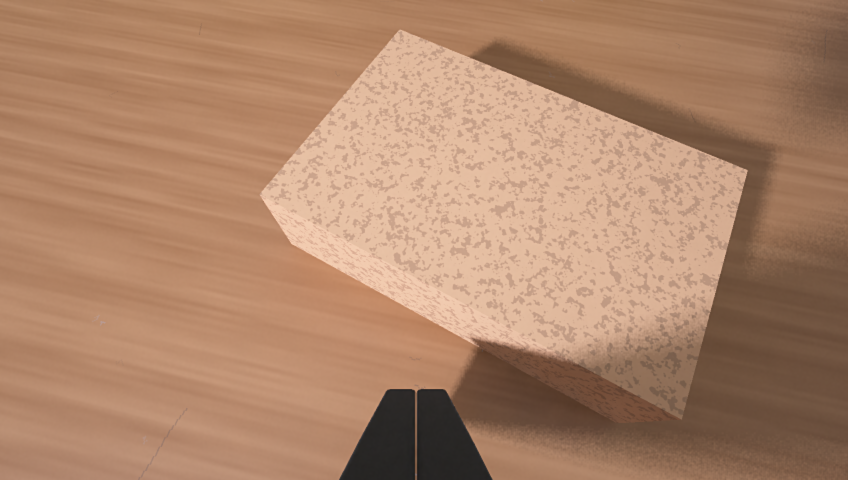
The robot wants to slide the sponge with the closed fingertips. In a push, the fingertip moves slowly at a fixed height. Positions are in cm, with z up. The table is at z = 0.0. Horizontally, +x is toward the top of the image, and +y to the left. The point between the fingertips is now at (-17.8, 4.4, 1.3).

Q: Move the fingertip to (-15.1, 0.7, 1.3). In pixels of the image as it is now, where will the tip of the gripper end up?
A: (570, 295)

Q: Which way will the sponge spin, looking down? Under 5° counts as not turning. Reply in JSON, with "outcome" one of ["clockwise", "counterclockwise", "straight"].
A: {"outcome": "counterclockwise"}

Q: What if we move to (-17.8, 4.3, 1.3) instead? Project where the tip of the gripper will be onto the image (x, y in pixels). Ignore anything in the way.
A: (420, 420)

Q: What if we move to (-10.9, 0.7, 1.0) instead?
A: (544, 158)

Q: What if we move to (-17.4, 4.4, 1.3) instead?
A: (416, 396)
